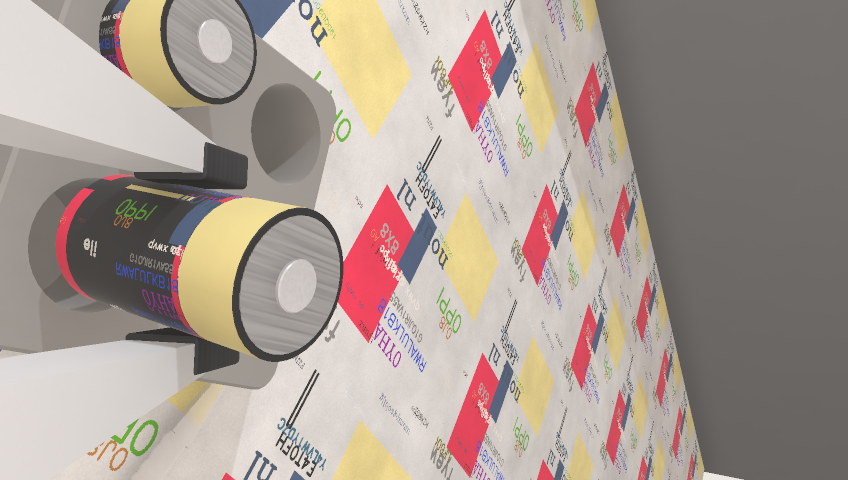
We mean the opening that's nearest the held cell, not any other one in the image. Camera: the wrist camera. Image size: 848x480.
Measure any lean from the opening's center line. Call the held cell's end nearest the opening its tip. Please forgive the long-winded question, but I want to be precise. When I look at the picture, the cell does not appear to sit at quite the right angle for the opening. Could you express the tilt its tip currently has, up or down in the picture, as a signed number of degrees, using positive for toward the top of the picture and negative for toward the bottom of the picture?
+7°

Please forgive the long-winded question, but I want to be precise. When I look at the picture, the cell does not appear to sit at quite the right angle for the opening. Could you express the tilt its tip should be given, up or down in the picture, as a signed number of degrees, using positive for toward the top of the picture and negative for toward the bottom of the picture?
-7°

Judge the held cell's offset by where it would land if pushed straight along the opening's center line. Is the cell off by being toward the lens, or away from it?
Toward the lens, 0.7 mm.

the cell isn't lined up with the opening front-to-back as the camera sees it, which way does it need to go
back, away from the camera

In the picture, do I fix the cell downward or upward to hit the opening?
Fix it downward in the picture.

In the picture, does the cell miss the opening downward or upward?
It misses upward in the picture.
